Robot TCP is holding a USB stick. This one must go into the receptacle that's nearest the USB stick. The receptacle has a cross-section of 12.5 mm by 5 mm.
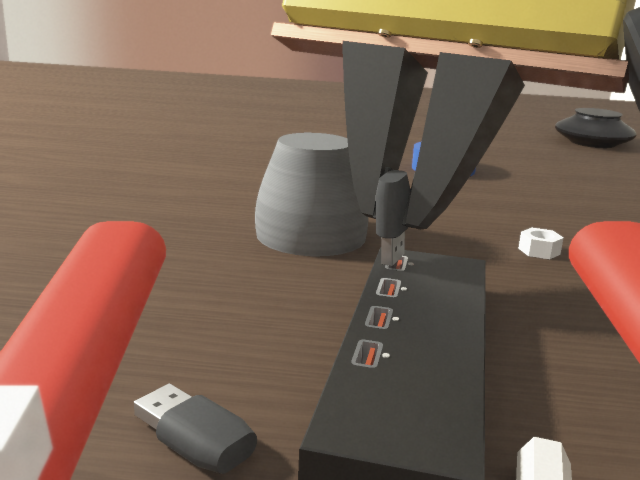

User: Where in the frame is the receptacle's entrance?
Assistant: x=396, y=262

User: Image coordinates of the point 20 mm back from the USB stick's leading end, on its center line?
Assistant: x=393, y=209

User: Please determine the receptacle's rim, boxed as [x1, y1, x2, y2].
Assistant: [388, 255, 405, 269]

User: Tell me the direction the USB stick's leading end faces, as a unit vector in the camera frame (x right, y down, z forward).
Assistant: [0.04, 0.91, 0.42]

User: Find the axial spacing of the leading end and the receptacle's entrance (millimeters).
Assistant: 1.8

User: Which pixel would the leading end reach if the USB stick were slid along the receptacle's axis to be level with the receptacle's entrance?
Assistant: x=392, y=263

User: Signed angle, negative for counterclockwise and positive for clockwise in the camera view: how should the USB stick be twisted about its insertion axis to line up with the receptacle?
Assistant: -16°

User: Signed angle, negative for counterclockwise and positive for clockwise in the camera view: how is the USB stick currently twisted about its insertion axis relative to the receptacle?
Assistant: 16°

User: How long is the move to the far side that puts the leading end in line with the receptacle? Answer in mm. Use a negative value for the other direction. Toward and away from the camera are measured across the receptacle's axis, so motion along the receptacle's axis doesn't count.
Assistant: 1.3

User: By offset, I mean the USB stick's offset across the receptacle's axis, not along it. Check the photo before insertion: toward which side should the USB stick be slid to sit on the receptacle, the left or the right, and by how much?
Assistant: The right, 1.5 mm

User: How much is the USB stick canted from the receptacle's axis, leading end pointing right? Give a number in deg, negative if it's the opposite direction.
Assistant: 5

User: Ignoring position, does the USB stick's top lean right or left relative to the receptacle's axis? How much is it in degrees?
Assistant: 5° left

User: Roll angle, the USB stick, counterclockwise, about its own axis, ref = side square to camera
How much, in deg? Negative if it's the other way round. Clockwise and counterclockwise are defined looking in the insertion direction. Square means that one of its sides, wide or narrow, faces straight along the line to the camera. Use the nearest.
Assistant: -23
